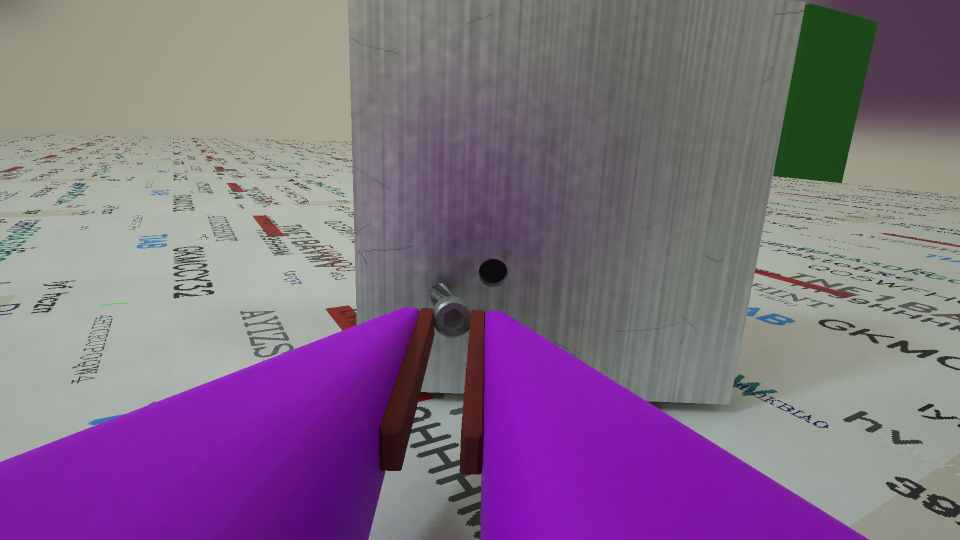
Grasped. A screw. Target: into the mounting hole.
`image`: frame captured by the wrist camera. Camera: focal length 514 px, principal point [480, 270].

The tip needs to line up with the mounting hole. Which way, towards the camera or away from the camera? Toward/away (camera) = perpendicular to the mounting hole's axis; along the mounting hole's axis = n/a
Towards
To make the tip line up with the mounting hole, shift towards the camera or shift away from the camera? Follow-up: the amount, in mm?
Towards, 5.1 mm
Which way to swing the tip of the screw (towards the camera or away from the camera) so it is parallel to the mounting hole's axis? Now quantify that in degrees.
Towards, 6.7 degrees
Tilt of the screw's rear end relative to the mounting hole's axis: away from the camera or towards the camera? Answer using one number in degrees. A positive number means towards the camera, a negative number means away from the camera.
6.7
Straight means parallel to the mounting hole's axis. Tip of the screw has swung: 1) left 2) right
1
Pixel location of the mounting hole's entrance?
[493, 273]
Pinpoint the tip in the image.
[439, 293]
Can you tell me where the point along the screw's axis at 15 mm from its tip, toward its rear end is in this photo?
[450, 313]
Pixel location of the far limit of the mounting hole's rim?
[491, 286]
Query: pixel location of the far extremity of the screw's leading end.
[438, 303]
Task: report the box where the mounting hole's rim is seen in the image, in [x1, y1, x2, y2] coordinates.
[478, 258, 507, 287]
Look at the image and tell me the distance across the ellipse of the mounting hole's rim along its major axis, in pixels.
29 px
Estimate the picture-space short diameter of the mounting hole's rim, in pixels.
28 px
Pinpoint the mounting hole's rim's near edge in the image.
[495, 259]
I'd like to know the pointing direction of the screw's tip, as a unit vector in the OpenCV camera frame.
[-0.19, -0.18, 0.97]
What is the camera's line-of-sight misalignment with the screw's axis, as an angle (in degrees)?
14.3 degrees
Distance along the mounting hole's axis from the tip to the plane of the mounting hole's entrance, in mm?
0.5 mm
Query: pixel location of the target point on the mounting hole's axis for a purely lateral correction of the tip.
[493, 273]
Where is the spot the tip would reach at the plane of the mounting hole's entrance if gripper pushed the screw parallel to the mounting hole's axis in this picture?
[439, 292]
